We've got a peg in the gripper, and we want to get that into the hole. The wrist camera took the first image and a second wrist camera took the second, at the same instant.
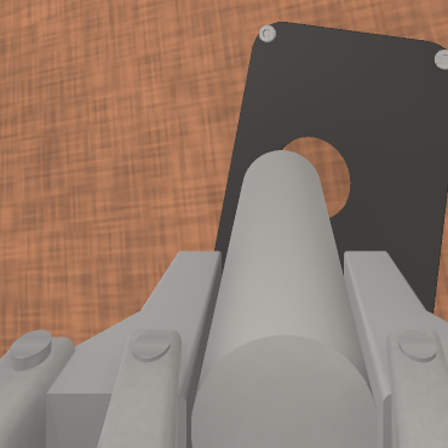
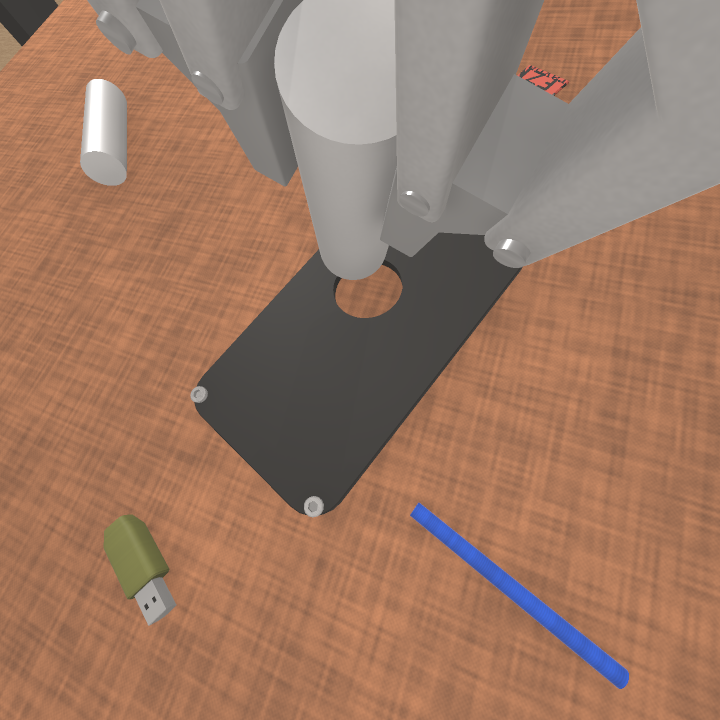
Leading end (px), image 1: (281, 189)
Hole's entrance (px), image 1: (309, 179)
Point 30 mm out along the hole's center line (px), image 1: (282, 199)
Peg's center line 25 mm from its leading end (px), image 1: (282, 234)
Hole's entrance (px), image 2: (367, 286)
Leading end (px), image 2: (353, 246)
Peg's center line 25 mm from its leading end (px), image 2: (354, 213)
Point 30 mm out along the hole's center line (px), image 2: (355, 236)
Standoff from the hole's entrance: 0.023 m
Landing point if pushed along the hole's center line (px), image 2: (362, 282)
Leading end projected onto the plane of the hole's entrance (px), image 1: (301, 176)
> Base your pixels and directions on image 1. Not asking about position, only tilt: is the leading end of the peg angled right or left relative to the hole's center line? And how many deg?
17° left
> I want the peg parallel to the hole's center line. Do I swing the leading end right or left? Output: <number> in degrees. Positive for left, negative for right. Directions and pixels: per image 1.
-17
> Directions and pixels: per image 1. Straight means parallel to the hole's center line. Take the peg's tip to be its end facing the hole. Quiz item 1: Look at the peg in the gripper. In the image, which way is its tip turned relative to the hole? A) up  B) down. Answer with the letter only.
A
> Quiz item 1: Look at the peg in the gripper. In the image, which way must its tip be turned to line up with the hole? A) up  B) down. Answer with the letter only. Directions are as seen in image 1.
B
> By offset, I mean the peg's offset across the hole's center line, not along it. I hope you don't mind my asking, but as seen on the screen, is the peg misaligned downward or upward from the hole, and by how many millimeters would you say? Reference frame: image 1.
Upward, 1 mm
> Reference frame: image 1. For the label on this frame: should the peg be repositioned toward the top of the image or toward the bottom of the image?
Bottom
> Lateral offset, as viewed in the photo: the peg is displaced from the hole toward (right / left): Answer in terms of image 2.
Left
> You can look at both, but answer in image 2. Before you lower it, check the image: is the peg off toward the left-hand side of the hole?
Yes
